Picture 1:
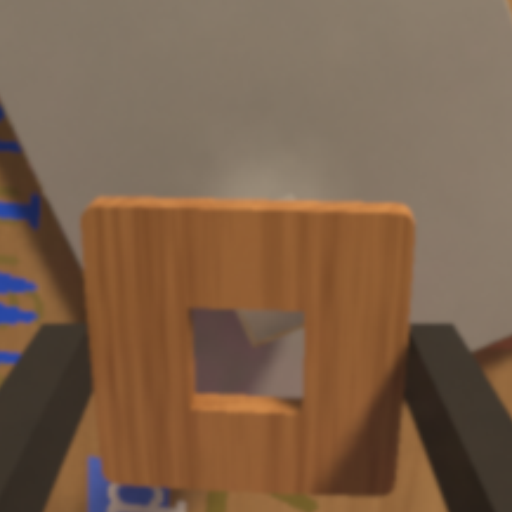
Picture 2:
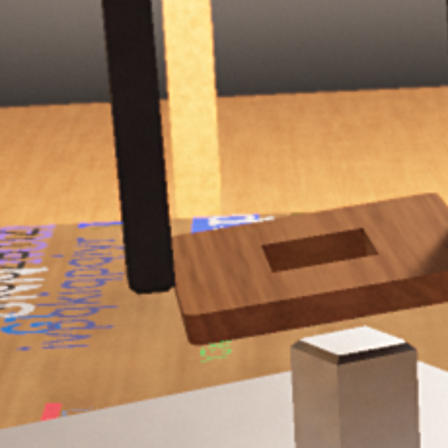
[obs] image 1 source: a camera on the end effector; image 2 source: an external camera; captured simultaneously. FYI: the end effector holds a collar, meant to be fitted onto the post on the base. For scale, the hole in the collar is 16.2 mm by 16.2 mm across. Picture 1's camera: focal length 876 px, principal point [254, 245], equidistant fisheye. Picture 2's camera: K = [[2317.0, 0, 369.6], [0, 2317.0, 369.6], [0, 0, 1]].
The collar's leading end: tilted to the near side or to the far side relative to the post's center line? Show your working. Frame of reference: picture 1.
If it were straight, the collar would be seen about 24° from end-on
It's seen about 27° from end-on
Its back end leans 27 - 24 = 3° to the far side, so its leading end points to the near side
So: Near side
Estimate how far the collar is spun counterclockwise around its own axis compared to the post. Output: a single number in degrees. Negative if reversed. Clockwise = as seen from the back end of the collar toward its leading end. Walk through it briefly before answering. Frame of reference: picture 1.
Across its leading end, its midline runs from [98, 341] to [403, 351]
Matched to the post, that would run from [114, 393] to [394, 295]
So it's rolled about 23° clockwise
So: -23
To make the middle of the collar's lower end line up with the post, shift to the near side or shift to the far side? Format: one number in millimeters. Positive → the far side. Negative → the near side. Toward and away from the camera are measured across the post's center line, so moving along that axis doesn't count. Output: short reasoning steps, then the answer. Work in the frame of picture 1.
Picture 1: leading end at [248, 347], post at [277, 294]
Picture 2: leading end at [323, 279], post at [352, 340]
Let g be the gap along the axis, d the offset away from picture 1's camera, and s the offset to the right in picture 1
s ≈ -5.0 mm
In picture 1 it looks 7.1 mm out along the axis: 0.35 g + 0.94 d + 0.05 s = 7.1
In picture 2 it looks 9.5 mm out along the axis: 0.97 g - 0.25 d + 0.05 s = 9.5
Solving: g = 11.0 mm, d = 3.7 mm
So: -3.7
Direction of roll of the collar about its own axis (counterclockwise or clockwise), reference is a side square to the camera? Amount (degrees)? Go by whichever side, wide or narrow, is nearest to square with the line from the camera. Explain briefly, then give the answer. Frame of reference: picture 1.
Across its leading end, its midline runs from [98, 341] to [403, 351]
Square to the camera, that would run from [98, 316] to [399, 376]
So it's rolled about 10° counterclockwise
So: 10 degrees counterclockwise
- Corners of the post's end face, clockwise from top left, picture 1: [226, 275], [299, 245], [328, 313], [257, 341]
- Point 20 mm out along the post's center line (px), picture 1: [284, 346]
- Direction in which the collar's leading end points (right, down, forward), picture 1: [0.08, -0.34, 0.94]
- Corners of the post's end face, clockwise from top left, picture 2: [299, 339], [365, 326], [406, 341], [339, 354]
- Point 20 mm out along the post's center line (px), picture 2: [347, 215]
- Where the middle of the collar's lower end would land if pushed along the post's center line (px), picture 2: [326, 349]
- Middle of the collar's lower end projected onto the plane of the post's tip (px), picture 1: [247, 319]
